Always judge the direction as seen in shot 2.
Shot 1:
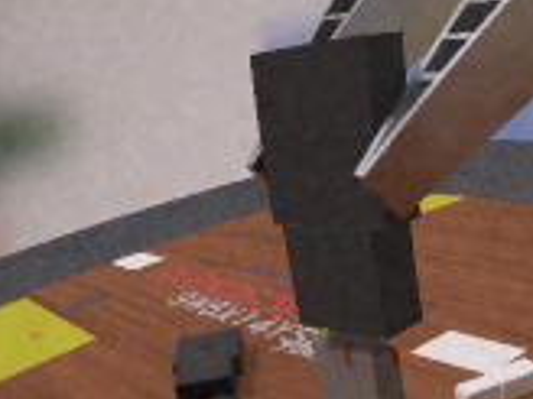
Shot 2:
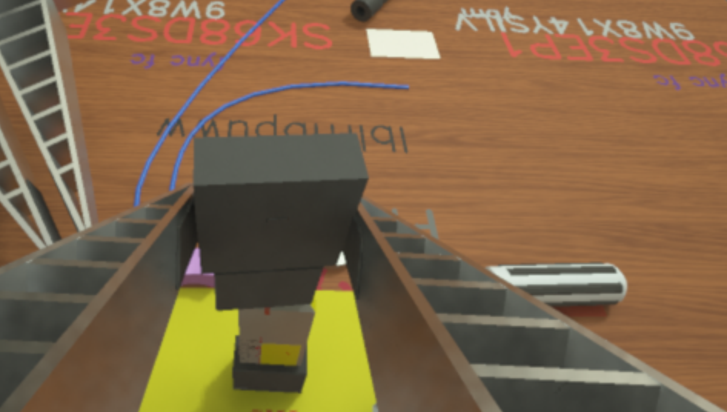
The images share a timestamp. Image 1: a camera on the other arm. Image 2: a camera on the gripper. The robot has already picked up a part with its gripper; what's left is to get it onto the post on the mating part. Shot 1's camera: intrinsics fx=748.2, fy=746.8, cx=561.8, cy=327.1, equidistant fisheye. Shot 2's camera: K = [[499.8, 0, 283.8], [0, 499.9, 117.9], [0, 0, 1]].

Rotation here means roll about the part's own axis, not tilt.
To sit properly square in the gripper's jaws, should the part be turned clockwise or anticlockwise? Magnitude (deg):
8° clockwise
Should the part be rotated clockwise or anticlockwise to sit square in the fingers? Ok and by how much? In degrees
8° clockwise
